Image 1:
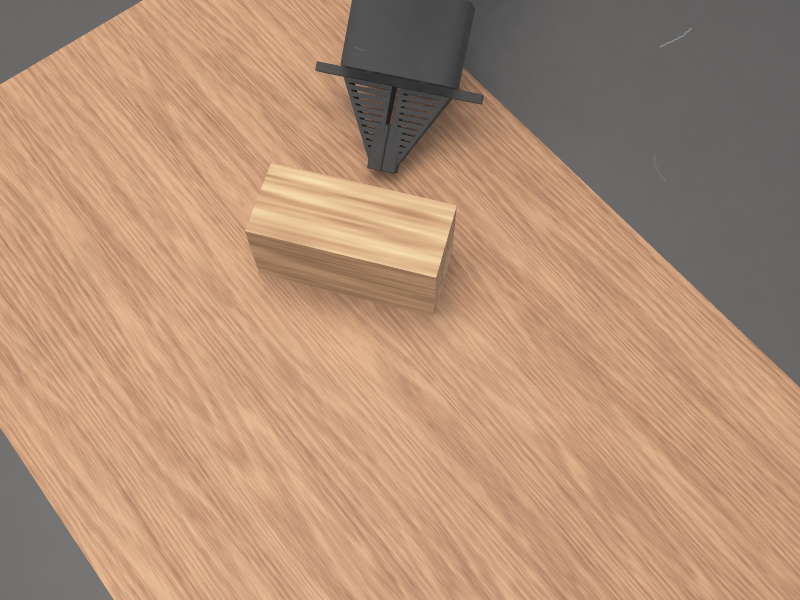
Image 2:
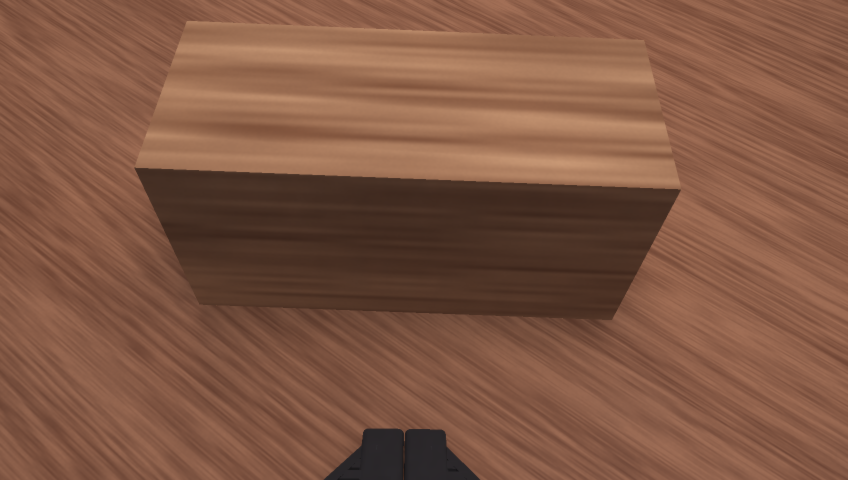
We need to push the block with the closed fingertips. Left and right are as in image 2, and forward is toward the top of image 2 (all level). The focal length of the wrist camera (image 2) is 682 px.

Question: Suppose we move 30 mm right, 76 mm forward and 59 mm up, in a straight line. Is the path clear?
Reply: No.

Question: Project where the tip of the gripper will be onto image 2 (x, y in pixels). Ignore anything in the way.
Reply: [546, 25]

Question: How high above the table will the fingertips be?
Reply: 65 mm
